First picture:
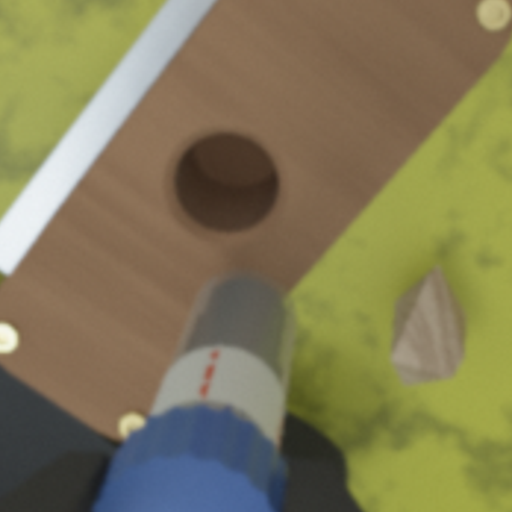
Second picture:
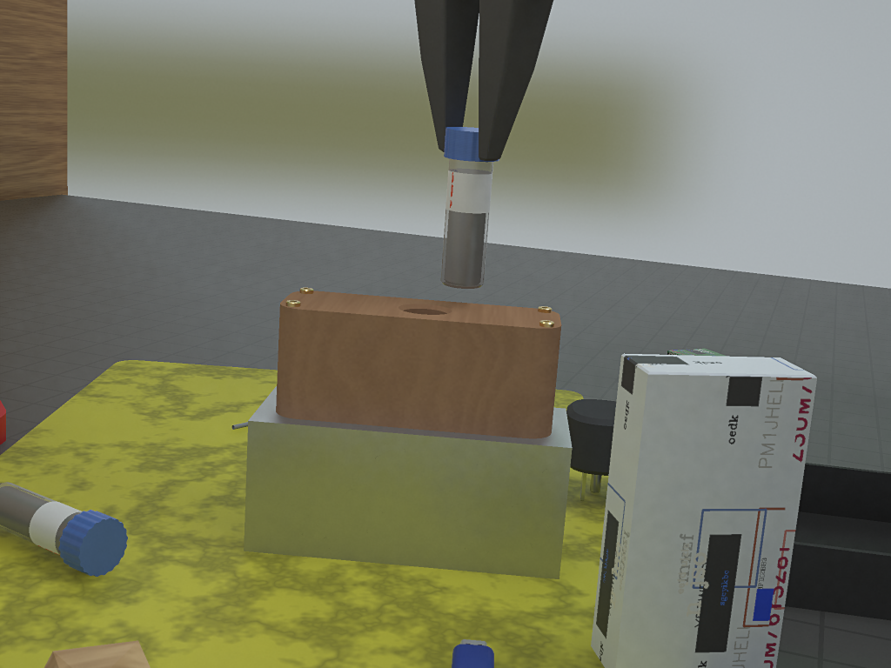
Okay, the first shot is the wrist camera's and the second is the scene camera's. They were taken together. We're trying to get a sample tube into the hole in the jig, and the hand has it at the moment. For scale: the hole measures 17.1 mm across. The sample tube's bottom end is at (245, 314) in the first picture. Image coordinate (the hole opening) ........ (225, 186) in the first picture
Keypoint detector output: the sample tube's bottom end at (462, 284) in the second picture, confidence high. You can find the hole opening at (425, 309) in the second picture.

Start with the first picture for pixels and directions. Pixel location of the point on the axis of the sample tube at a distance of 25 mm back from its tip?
(225, 389)
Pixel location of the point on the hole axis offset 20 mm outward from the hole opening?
(213, 231)
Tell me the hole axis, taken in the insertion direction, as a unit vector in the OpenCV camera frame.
[0.02, -0.37, 0.93]
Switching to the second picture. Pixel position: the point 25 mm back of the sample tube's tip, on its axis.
(466, 219)
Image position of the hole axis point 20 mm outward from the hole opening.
(428, 256)
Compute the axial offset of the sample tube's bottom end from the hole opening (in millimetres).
7.9 mm
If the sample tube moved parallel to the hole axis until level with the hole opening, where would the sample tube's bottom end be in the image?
(460, 304)
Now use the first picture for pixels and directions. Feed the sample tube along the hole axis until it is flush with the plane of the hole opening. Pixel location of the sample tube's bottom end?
(248, 294)
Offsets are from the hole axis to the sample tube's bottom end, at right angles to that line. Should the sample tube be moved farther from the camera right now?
No
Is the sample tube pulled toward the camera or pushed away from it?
pushed
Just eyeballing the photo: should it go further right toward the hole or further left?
It should go further left.
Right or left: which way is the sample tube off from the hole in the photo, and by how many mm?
Right, 7.3 mm
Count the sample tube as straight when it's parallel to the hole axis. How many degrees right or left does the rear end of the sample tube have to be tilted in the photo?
2° right.
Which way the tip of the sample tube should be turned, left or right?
It should be turned to the left.
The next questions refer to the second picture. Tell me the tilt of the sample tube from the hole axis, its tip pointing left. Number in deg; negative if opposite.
0
